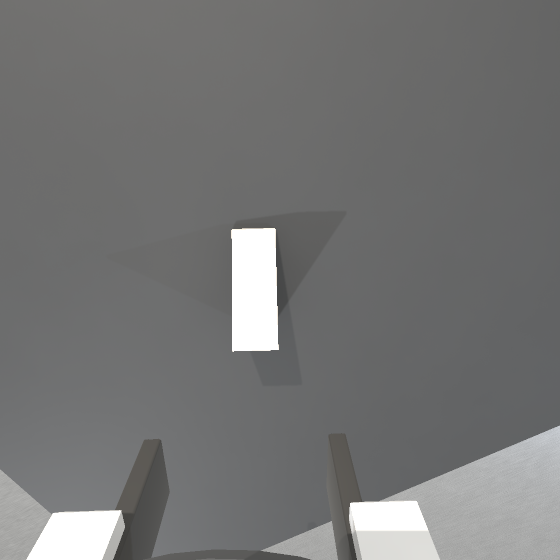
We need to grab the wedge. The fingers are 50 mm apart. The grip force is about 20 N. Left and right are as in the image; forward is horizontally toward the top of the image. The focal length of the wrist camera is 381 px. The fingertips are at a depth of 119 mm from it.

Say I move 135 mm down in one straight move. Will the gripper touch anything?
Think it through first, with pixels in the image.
Path of the gripper's tip: (246, 461) to (259, 293)
Height above the table: 149 mm to 14 mm
Nothing is in the way.
Answer: No
